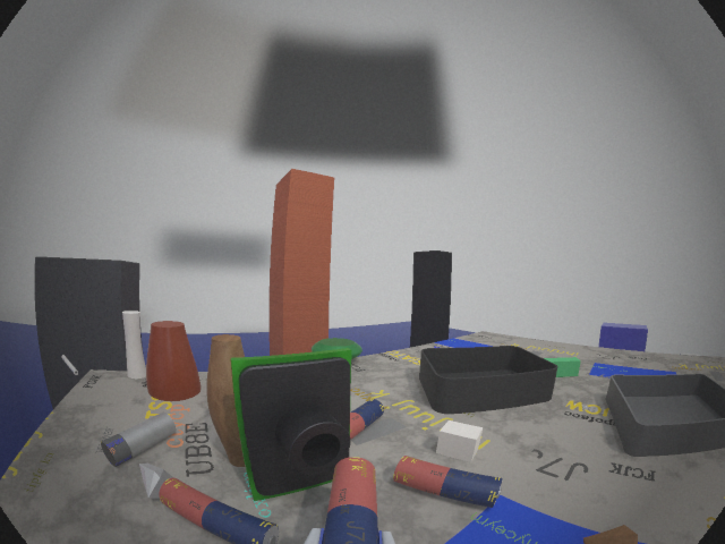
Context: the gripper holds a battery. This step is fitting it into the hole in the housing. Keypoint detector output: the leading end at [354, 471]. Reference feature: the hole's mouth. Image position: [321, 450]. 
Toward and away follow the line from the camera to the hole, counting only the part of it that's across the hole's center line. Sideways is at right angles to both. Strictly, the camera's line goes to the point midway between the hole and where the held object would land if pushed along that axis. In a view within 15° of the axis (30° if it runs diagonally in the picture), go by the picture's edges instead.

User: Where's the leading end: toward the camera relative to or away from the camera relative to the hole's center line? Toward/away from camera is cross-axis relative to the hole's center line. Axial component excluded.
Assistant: away
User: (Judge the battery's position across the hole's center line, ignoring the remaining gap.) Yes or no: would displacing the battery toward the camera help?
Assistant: Yes
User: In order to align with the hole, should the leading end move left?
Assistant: yes
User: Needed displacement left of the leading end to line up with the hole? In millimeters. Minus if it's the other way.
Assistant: 5.5
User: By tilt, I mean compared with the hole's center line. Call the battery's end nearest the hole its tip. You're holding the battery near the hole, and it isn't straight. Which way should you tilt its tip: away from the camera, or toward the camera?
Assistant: toward
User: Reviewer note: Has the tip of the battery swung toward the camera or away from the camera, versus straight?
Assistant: The tip has swung 18° away from the camera.
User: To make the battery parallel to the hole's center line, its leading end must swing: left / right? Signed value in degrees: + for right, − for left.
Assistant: -29
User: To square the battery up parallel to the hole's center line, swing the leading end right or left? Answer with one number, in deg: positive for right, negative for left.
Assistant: -29
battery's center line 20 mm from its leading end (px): [353, 497]
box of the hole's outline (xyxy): [301, 433, 340, 466]
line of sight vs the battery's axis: 42 degrees
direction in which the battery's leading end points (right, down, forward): [0.01, 0.01, 1.00]
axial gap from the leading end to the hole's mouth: 10.4 mm
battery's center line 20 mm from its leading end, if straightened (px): [377, 492]
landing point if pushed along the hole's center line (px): [344, 460]
